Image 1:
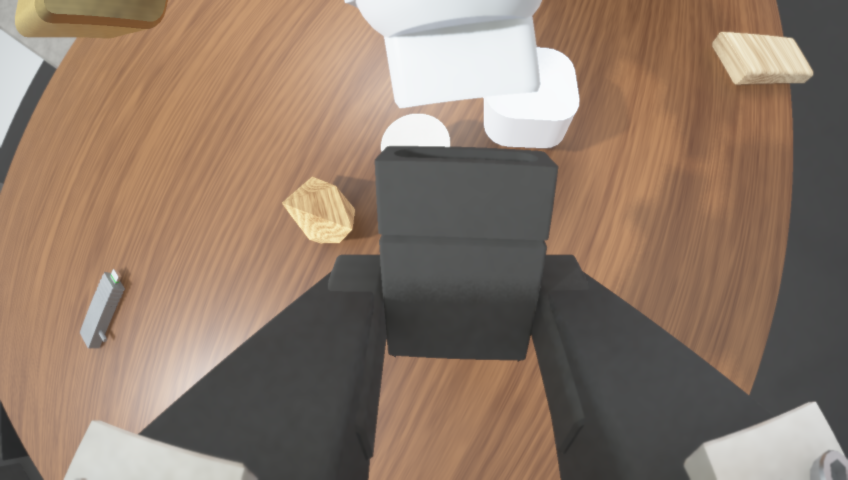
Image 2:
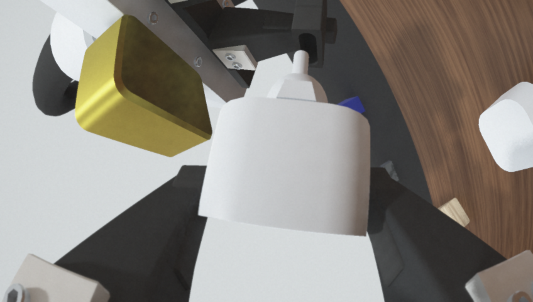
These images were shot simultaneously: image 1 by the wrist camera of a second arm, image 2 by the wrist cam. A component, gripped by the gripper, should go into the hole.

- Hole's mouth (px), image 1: (466, 154)
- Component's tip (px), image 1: (467, 98)
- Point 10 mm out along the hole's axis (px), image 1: (469, 70)
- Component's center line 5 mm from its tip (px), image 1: (461, 54)
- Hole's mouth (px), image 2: (308, 50)
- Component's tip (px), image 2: (301, 68)
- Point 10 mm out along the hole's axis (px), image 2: (305, 77)
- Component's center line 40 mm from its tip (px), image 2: (285, 205)
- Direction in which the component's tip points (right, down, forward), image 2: [0.14, -0.94, 0.30]
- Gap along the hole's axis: 7 mm
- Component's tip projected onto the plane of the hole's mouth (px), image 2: (303, 50)
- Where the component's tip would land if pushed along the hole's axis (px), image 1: (465, 157)

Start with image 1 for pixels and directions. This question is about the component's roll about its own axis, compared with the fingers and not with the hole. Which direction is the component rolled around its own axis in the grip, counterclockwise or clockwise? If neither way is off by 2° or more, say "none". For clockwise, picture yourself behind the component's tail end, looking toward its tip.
Counterclockwise

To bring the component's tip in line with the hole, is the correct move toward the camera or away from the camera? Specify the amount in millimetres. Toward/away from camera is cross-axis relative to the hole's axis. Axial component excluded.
Away, 2 mm

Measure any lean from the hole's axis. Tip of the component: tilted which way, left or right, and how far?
9° to the right

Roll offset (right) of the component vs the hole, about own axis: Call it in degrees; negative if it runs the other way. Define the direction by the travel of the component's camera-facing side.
-7

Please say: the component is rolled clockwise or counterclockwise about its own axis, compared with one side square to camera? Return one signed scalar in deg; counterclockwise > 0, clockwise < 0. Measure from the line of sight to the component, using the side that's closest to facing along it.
-6

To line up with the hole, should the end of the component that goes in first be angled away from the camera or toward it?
away

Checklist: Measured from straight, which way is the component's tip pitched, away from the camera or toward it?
The tip is pitched 3° toward the camera.

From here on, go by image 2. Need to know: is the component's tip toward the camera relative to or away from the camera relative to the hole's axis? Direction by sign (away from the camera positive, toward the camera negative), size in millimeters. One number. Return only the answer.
0
